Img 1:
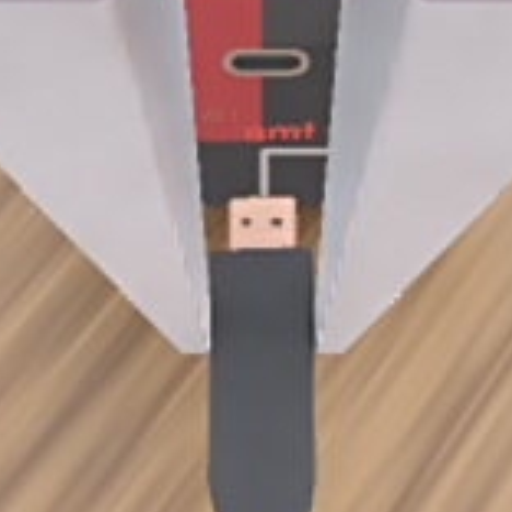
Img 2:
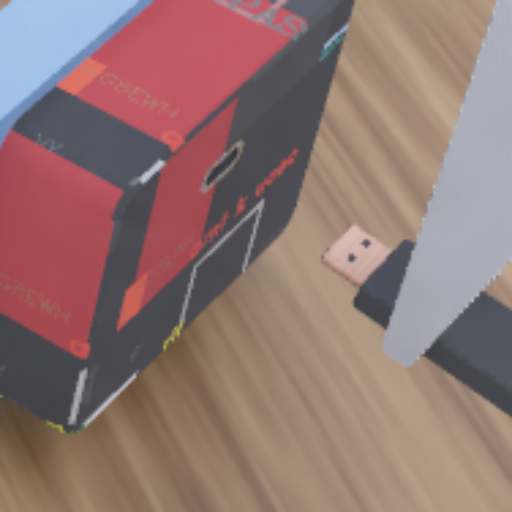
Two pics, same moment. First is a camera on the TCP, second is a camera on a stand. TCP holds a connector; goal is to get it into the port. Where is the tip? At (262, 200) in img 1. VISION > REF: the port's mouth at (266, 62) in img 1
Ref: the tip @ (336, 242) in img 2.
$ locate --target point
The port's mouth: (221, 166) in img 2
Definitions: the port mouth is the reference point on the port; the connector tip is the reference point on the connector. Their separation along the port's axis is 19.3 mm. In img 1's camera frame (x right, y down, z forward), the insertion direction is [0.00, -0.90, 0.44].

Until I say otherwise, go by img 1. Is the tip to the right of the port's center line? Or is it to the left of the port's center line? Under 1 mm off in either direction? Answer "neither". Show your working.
Tip at (262, 200), port at (266, 62)
Gap along the axis ≈ 19.3 mm
Pushed straight in, it lands at (262, 72)
Its miss has a component of 4.0 px to the left
Scale that way ≈ 7.79 px/mm
Offset = 4.0 / 7.79 = 0.5 mm
Answer: neither
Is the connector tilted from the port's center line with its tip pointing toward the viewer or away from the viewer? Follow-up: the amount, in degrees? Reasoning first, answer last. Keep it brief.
Tip at (262, 200)
30 mm back along its center line: (262, 442)
If it were straight, that would be at (262, 430)
The difference has a component of 15.4 px away from the viewer
At about 3.23 px/mm, that's 15.4 / 3.23 = 4.8 mm
Its back end leans asin(4.8 / 30) = 9° that way, so its tip points toward the viewer
Answer: Toward, 9 deg
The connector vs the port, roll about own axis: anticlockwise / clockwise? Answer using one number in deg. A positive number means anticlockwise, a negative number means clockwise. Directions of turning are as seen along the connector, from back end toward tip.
+6
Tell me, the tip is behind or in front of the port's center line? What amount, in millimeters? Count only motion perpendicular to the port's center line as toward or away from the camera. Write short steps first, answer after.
Img 1: tip at (262, 200), port at (266, 62)
Img 2: tip at (336, 242), port at (221, 166)
Let g be the gap along the axis, d the offset away from img 1's camera, and s the offset to the right in img 1
s ≈ -0.5 mm
In img 1 it looks 16.5 mm out along the axis: 0.79 g + 0.61 d = 16.5
In img 2 it looks 1.8 mm across the axis (down is positive): 0.73 d - 0.68 s = 1.8
Solving: g = 19.3 mm, d = 2.0 mm
Answer: Behind, 2.0 mm
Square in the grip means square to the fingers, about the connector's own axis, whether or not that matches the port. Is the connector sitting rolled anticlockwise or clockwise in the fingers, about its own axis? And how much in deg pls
Anticlockwise, 6 deg
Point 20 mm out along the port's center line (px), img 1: (266, 196)
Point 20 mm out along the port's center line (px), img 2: (345, 232)
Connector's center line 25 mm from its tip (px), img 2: (488, 347)
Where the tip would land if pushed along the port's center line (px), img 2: (217, 178)
